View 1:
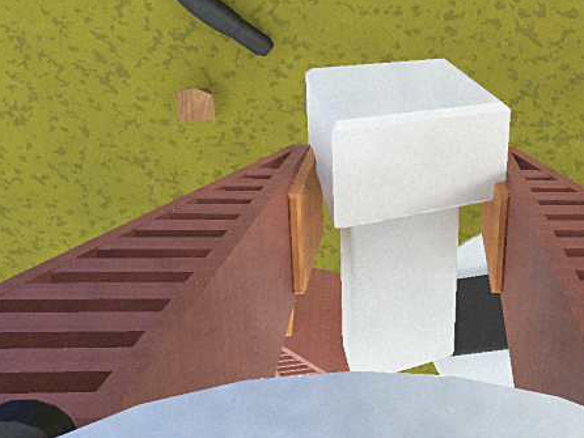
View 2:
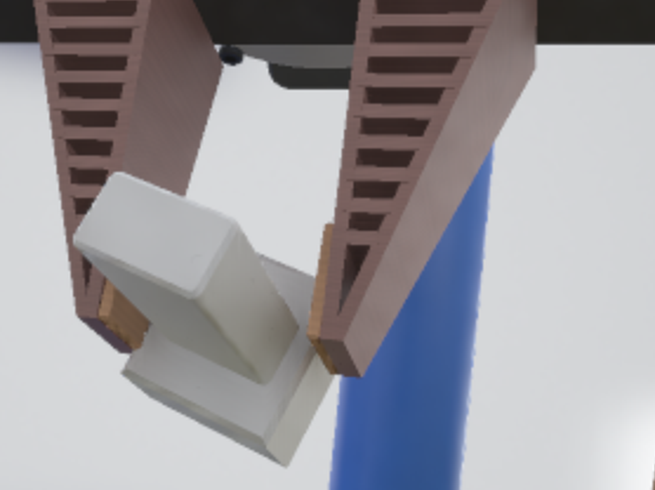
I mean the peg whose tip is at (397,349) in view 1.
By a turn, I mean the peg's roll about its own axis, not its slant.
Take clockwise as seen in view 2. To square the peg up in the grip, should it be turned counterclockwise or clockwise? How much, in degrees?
counterclockwise, 19.0 degrees
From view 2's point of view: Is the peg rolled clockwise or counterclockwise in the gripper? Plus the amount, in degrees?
clockwise, 19.0 degrees
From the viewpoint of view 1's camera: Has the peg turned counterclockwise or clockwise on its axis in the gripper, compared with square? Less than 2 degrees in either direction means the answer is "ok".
counterclockwise
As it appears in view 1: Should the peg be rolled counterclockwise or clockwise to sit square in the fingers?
clockwise
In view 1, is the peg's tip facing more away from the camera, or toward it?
away
